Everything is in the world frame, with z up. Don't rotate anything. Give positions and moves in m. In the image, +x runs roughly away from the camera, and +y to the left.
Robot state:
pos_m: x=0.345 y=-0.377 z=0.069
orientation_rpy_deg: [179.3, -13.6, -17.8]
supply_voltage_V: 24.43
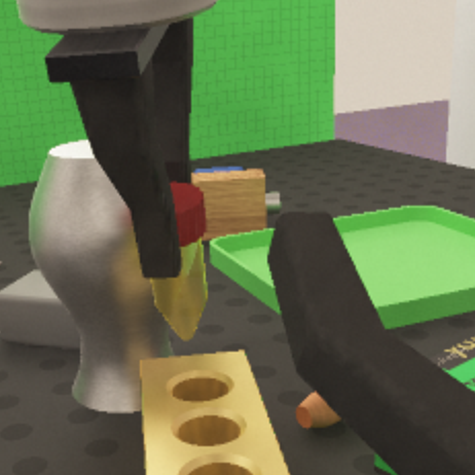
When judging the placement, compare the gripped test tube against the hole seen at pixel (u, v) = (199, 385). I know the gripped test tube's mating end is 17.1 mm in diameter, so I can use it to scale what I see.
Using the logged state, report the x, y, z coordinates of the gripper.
x=0.345 y=-0.377 z=0.069
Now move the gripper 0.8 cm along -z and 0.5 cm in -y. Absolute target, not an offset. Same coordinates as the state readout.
x=0.345 y=-0.382 z=0.061
